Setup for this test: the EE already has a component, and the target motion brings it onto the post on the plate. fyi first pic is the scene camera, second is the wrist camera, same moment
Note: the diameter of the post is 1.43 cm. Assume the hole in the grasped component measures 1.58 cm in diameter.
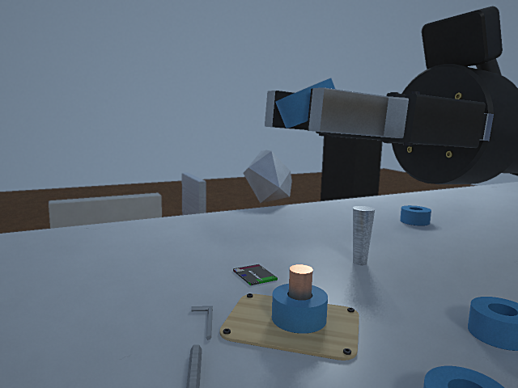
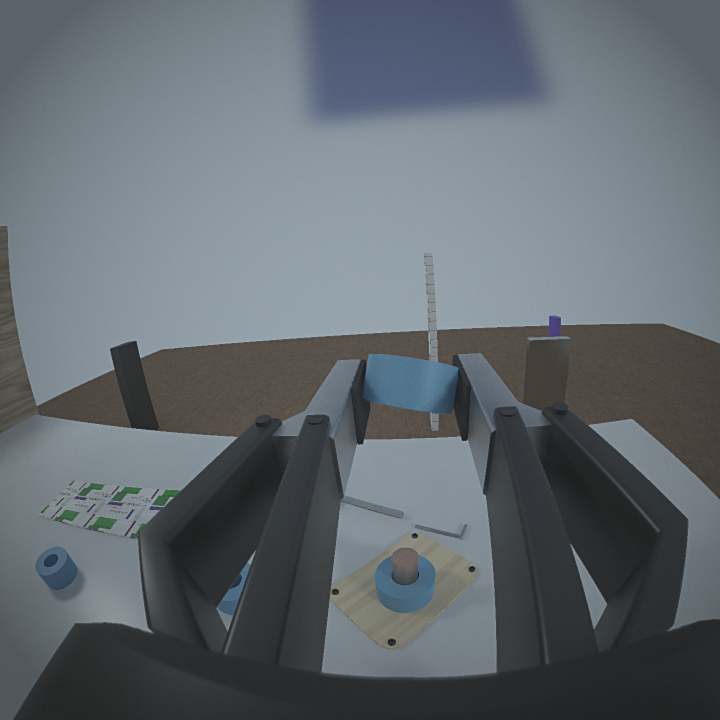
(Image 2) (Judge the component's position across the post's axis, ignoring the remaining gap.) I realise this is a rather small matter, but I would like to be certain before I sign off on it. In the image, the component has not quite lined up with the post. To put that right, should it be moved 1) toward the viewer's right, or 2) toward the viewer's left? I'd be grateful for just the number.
2
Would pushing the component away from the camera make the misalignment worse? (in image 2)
No
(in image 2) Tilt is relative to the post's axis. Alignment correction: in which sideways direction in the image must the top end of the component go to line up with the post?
Left
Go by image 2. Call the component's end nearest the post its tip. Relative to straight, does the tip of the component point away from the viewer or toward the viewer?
toward
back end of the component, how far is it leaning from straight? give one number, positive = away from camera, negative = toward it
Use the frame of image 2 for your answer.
+21°
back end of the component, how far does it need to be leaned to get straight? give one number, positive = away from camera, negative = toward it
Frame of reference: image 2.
-21°
